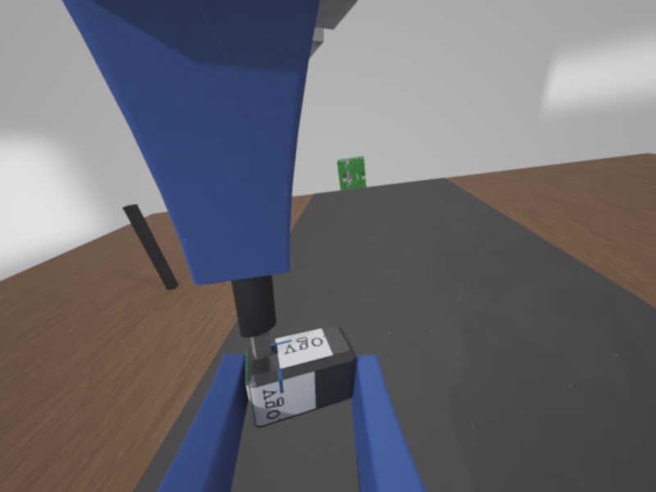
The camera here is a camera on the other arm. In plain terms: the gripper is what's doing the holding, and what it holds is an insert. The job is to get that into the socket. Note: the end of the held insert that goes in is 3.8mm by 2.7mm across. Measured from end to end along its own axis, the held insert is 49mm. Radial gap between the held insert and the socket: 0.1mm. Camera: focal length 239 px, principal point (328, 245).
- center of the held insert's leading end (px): (262, 353)
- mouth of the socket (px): (269, 350)
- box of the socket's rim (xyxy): [261, 344, 278, 356]
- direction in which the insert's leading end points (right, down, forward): [-0.01, 0.91, 0.41]
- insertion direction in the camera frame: [0.01, 0.93, 0.37]
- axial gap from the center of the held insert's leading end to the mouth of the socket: 1.6 mm
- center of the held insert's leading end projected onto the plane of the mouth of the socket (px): (263, 358)
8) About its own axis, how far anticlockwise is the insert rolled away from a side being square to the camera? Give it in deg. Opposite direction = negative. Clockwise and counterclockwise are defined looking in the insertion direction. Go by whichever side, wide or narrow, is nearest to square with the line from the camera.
+15
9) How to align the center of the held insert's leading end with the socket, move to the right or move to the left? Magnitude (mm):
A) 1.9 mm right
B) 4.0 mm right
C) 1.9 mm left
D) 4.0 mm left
A
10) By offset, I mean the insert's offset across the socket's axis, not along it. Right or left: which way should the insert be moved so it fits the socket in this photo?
right
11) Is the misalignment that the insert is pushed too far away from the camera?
No
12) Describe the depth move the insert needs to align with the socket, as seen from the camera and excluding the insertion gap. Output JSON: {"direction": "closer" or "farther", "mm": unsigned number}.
{"direction": "farther", "mm": 2.2}
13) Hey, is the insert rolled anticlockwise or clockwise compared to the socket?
anticlockwise
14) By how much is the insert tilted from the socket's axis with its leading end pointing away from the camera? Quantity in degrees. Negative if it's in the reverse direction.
+2
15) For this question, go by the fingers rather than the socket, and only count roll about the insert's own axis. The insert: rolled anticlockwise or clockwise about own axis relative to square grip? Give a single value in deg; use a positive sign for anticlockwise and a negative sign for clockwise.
+17
